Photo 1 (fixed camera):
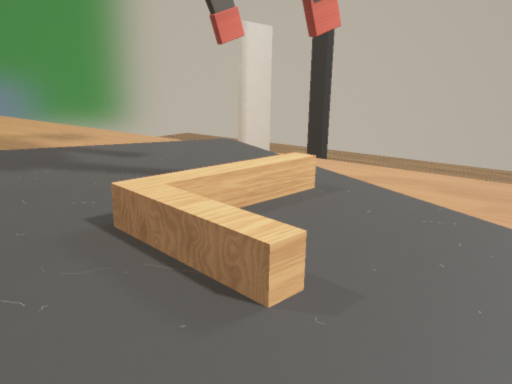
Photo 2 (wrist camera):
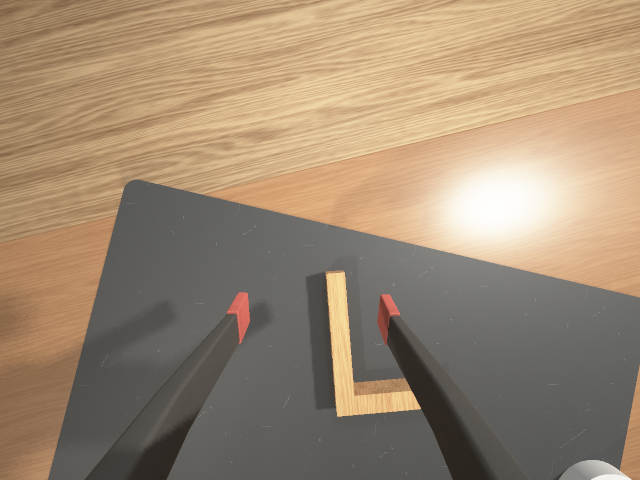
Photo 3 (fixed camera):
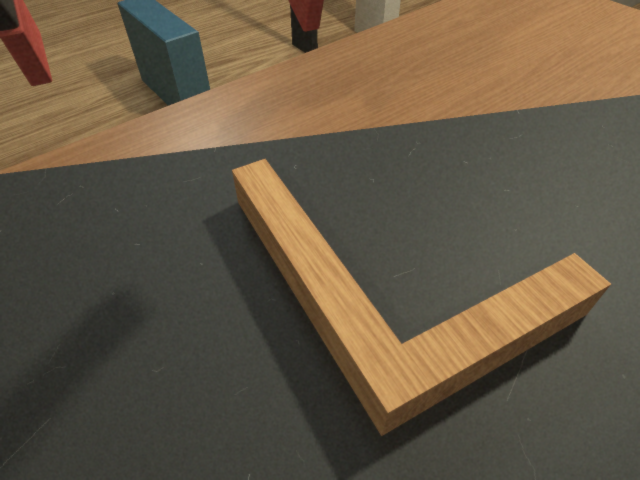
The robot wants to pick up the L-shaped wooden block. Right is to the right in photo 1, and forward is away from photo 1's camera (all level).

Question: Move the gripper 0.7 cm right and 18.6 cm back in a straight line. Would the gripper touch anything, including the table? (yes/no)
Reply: no
